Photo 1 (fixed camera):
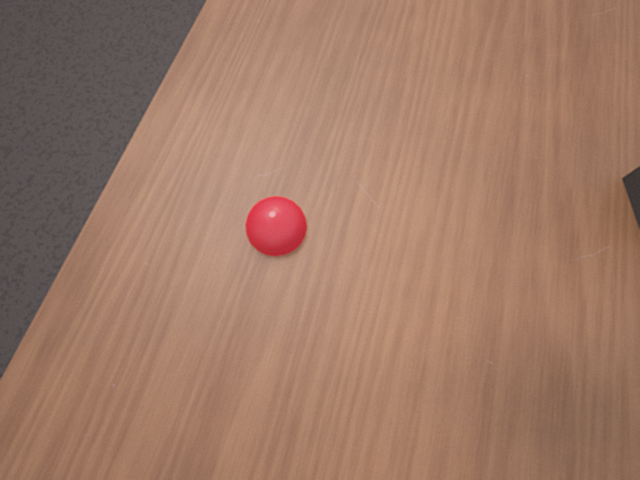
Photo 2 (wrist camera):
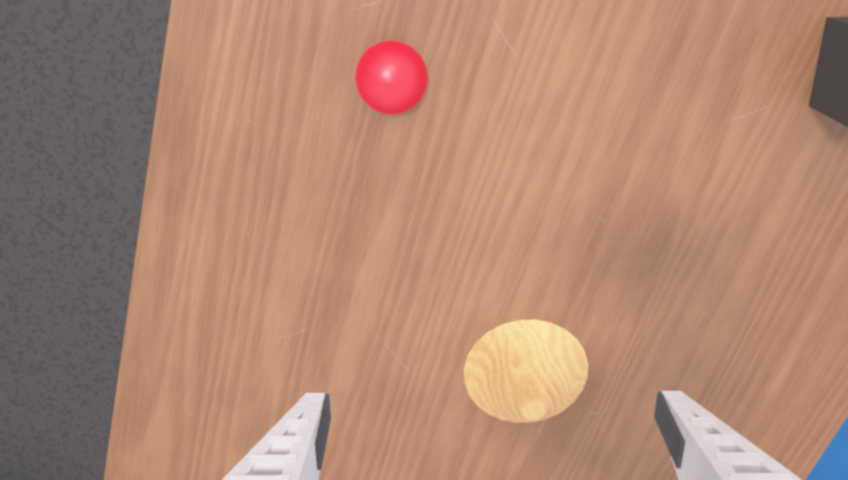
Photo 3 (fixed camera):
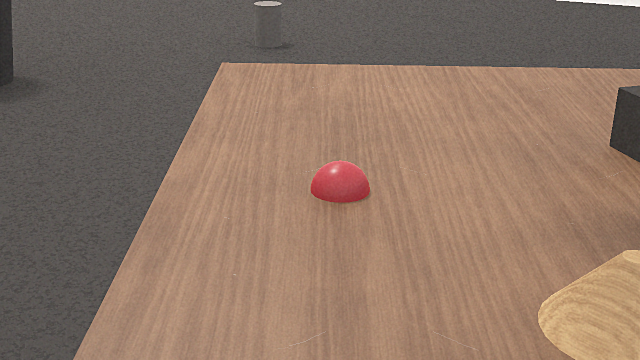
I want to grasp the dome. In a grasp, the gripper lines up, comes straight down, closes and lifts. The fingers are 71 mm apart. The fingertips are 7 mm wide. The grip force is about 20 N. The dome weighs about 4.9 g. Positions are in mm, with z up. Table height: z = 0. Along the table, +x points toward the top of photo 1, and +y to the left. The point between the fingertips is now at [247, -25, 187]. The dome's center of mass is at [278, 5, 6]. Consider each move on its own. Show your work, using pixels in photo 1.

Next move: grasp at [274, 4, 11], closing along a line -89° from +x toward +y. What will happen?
Open fingertips: [200, 227] and [348, 224]
Their height above the table: 11 mm
Way in: clear.
The fingers overlap it by 5 mm from their tips.
They meet a corner or a slope.
That's too steep for friction to hold.
Answer: It slips out of the fingers as they lift.

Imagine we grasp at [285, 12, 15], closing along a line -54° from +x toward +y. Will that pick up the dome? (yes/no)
Open fingertips: [194, 240] and [317, 162]
Their height above the table: 15 mm
Way in: clear.
Between the pads: nothing. They close 1 mm short of it.
Answer: no
